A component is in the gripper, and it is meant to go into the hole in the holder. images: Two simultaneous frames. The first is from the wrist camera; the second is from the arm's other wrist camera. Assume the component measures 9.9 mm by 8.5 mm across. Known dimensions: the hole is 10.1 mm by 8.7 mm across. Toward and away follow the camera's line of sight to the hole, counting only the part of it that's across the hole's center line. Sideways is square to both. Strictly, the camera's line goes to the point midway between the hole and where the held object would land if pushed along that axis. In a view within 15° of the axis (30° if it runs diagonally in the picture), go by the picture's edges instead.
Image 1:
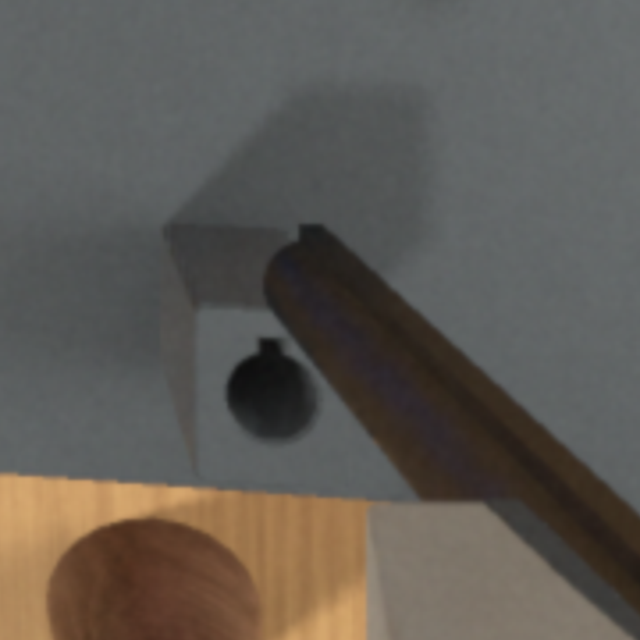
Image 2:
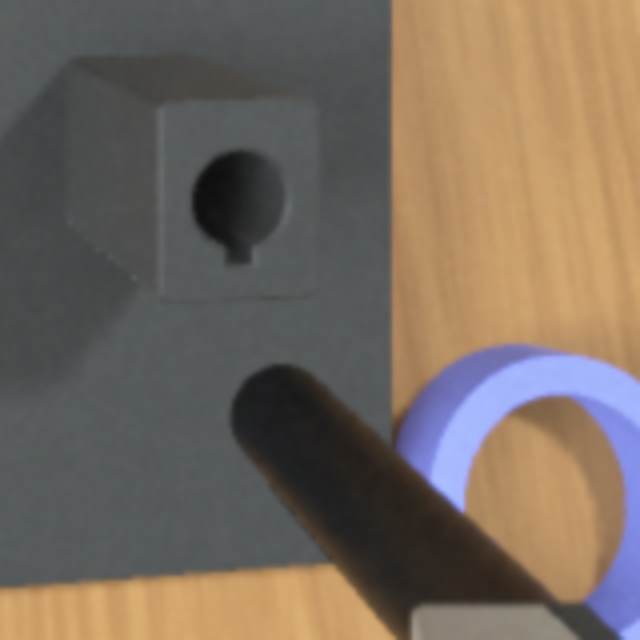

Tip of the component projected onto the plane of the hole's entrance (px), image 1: (284, 248)
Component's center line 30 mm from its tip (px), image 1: (461, 449)
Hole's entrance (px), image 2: (241, 201)
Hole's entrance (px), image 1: (272, 397)
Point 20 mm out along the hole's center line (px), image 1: (325, 508)
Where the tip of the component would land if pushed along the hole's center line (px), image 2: (228, 370)
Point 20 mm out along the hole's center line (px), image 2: (363, 271)
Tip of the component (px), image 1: (308, 283)
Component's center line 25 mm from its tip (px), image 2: (435, 577)
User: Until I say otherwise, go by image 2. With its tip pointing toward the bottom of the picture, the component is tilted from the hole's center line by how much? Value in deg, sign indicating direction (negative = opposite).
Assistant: -3
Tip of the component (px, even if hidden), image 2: (279, 414)
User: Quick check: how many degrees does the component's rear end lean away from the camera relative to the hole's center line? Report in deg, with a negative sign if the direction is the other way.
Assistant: -4
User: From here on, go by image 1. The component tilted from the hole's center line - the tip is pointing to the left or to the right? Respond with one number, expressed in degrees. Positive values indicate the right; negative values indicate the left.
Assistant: -4
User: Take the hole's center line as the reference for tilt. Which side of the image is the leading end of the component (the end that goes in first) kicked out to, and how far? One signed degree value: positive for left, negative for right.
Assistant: 4°
